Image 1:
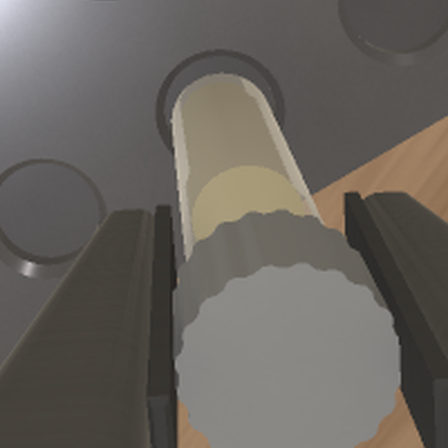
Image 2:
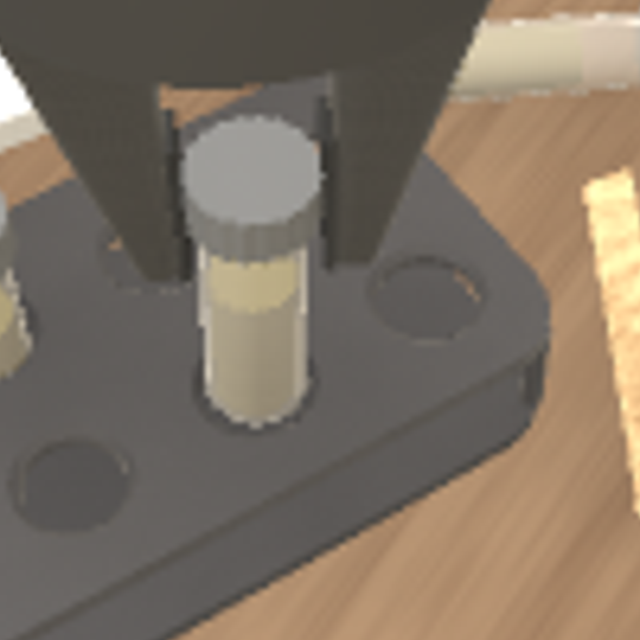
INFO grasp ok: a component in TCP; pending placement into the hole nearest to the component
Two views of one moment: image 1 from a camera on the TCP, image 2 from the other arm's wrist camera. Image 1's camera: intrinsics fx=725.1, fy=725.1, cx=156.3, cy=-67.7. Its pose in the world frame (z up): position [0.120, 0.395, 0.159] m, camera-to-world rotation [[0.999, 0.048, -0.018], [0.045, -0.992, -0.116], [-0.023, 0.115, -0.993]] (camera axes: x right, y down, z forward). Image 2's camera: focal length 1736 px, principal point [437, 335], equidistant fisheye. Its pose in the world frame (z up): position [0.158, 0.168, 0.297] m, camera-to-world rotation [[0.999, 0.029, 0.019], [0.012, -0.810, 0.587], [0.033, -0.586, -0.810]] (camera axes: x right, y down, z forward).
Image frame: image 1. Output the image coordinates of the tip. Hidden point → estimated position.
[220, 118]
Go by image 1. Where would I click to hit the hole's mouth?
[220, 112]
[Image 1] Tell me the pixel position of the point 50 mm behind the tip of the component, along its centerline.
[268, 292]
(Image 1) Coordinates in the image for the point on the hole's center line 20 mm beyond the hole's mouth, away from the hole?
[228, 159]
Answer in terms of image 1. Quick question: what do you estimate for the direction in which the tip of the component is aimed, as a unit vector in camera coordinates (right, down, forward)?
[-0.02, -0.14, 0.99]
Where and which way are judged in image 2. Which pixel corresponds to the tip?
[255, 386]
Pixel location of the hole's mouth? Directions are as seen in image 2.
[254, 383]
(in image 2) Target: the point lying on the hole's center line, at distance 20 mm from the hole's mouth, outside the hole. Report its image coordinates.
[249, 319]
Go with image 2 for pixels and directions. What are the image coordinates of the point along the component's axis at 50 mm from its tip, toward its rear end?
[252, 217]
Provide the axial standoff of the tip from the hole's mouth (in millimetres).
0.6 mm
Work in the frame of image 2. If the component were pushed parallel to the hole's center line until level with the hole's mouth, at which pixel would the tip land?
[255, 387]
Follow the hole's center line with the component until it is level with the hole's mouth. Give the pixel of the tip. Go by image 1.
[220, 117]
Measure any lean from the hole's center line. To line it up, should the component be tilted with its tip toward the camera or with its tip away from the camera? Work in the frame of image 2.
Tilt it 2° with its tip toward the camera.
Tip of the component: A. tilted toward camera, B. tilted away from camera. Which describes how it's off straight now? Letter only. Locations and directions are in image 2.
B
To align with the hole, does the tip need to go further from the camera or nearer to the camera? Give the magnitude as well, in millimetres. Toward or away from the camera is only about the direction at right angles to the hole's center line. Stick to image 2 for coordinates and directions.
further, 0.9 mm
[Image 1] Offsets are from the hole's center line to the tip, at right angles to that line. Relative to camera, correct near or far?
Near
